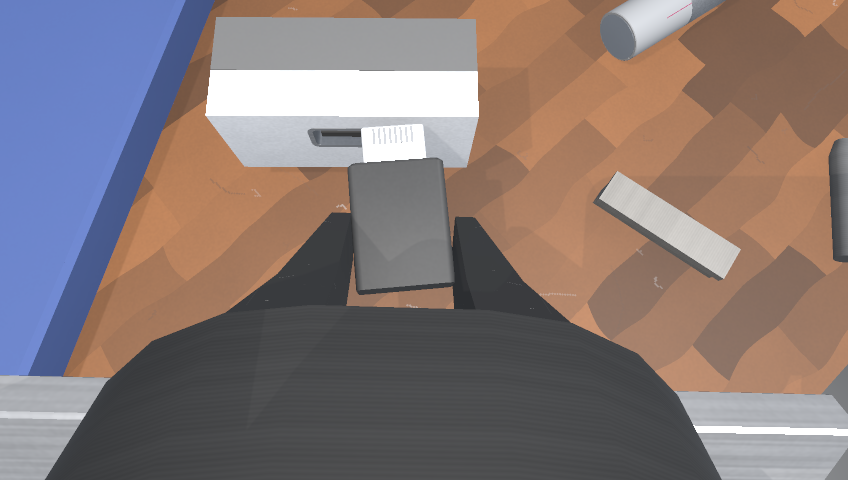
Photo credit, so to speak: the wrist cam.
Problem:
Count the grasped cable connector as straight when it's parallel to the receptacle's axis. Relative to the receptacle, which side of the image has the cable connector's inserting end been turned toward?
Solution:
Left
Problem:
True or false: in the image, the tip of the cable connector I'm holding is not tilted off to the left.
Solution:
False
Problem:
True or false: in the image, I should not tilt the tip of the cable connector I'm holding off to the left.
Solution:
True
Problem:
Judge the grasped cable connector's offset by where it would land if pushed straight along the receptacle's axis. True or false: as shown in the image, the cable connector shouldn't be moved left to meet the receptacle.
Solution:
False
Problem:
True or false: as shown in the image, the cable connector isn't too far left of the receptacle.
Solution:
True
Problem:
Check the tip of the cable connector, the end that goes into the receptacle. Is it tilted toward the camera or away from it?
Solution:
Toward the camera
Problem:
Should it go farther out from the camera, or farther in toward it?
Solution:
Farther out from the camera, 6.1 mm.
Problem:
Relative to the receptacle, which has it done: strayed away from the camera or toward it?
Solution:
toward
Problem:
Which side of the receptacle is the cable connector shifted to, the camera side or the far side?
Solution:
The camera side, 6.1 mm.
